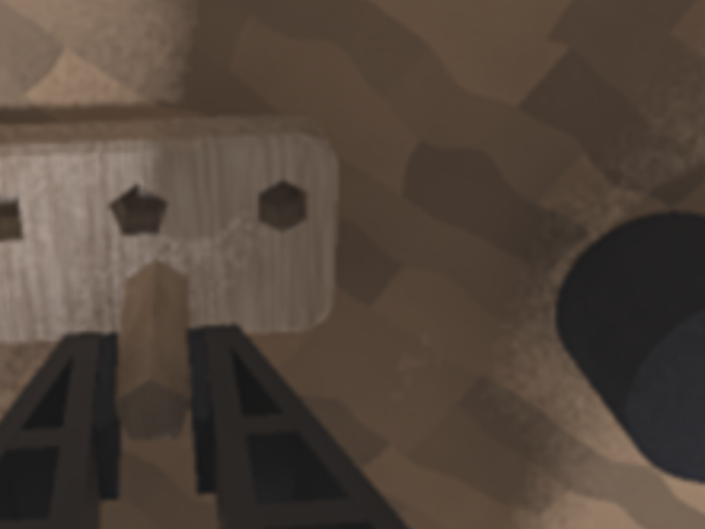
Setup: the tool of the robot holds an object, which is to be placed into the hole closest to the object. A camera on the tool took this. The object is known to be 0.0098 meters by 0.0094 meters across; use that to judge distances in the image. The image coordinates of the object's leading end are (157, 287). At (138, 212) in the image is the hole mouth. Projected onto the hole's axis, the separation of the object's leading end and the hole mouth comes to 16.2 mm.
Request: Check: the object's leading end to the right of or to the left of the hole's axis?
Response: Right
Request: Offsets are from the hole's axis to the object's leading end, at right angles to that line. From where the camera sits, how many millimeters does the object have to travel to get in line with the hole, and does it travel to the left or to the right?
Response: 4 mm, to the left
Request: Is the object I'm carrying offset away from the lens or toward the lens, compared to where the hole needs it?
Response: It's offset away from the lens.
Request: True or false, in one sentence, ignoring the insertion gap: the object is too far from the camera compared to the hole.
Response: True, it is too far from the camera.
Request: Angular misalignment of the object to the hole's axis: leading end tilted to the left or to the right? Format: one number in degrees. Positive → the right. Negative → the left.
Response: 0
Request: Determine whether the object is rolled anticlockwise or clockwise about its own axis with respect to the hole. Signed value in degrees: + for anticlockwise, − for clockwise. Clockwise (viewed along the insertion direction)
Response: 0
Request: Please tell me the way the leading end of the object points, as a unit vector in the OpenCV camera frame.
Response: [-0.03, -0.41, 0.91]
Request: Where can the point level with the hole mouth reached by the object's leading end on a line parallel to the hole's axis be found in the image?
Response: (159, 242)
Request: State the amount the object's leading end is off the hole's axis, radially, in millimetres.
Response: 7
